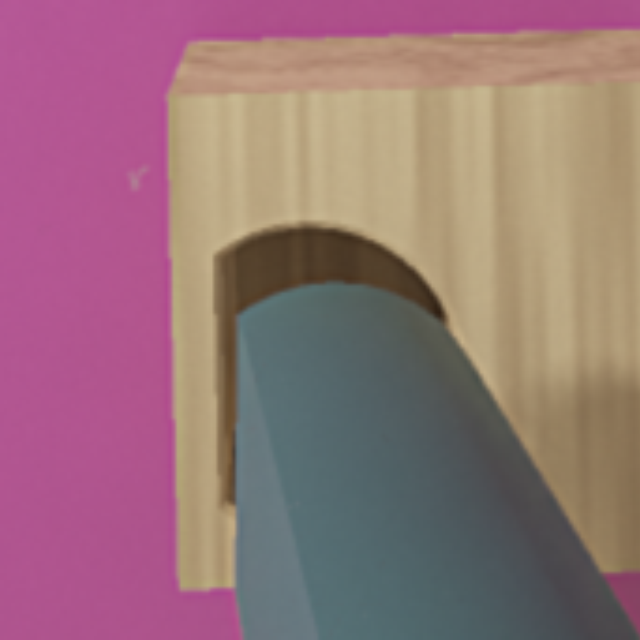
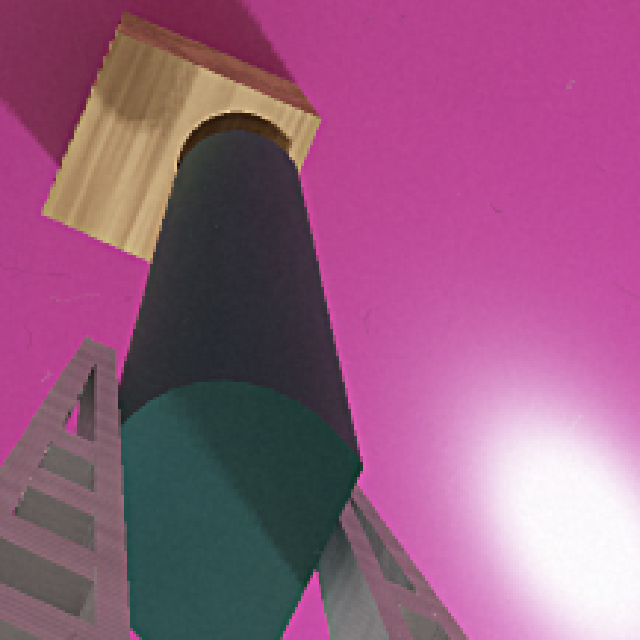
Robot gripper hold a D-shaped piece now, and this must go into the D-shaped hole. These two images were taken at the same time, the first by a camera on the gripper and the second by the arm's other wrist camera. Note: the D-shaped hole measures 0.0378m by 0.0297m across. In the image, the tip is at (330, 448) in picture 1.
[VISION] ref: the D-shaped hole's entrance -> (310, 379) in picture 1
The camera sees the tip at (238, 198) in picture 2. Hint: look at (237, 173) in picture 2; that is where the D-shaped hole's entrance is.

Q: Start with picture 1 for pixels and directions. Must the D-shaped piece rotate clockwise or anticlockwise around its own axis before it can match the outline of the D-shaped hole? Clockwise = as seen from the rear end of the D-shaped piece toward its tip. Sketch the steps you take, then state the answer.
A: Across its tip, its midline runs from (200, 452) to (458, 443)
Matched to the D-shaped hole, that would run from (200, 457) to (458, 438)
So it's rolled about 2° clockwise
Answer: anticlockwise

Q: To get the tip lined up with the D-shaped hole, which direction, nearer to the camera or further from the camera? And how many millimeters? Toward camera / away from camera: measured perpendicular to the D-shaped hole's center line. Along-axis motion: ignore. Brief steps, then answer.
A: Picture 1: tip at (330, 448), D-shaped hole at (310, 379)
Picture 2: tip at (238, 198), D-shaped hole at (237, 173)
Let g be the gap along the axis, d the offset away from picture 1's camera, and s the offset to the right in picture 1
s ≈ 2.3 mm
In picture 1 it looks 7.5 mm out along the axis: 0.3 g + 0.95 d - 0.01 s = 7.5
In picture 2 it looks 6.4 mm out along the axis: 0.32 g - 0.74 d - 0.59 s = 6.4
Solving: g = 24.6 mm, d = 0.2 mm
Answer: 0.2 mm nearer

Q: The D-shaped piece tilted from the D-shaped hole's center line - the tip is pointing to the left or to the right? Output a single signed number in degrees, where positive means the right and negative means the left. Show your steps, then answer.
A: Tip at (330, 448)
30 mm back along its center line: (363, 548)
If it were straight, that would be at (333, 552)
The difference has a component of 30.7 px to the right
At about 10.07 px/mm, that's 30.7 / 10.07 = 3.0 mm
Its rear end leans asin(3.0 / 30) = 6° that way, so its tip points to the left
Answer: -6
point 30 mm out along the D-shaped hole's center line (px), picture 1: (310, 463)
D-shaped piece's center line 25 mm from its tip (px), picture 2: (238, 231)
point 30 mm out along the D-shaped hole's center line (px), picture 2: (247, 210)
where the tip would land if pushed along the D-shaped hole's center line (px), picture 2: (231, 169)
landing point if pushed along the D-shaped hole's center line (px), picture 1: (328, 380)

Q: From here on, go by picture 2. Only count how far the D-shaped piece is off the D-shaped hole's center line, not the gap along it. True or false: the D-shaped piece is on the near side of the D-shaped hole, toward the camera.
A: True
